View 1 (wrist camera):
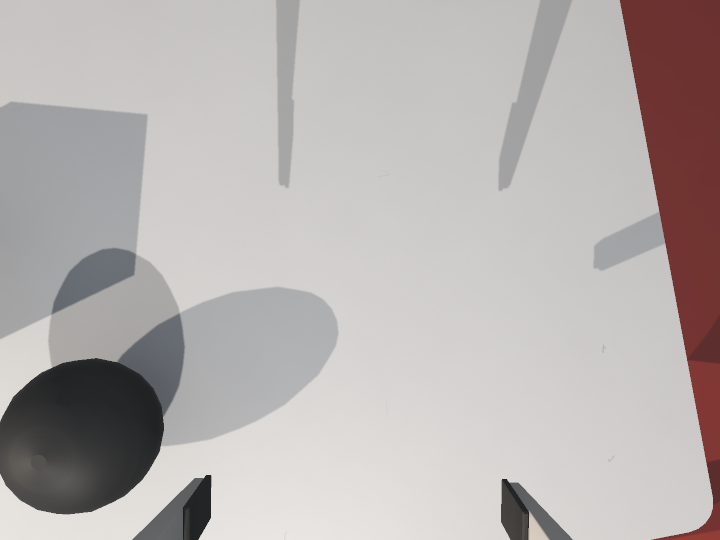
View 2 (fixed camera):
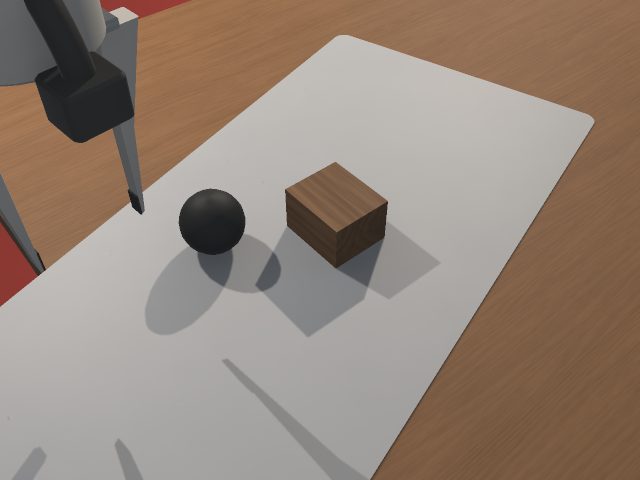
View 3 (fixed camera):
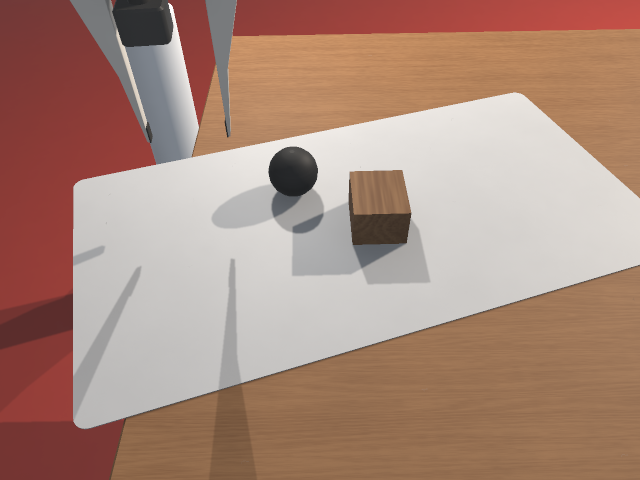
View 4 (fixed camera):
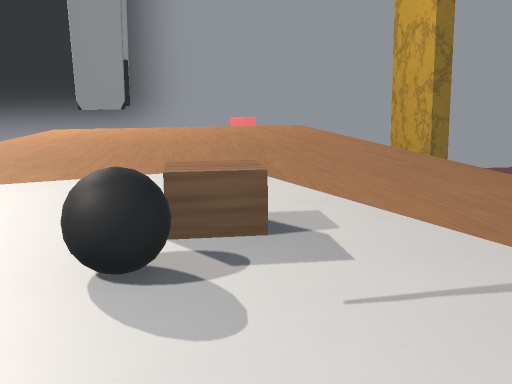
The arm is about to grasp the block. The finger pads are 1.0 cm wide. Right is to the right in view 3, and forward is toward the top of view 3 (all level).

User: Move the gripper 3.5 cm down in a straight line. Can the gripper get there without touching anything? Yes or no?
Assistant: Yes
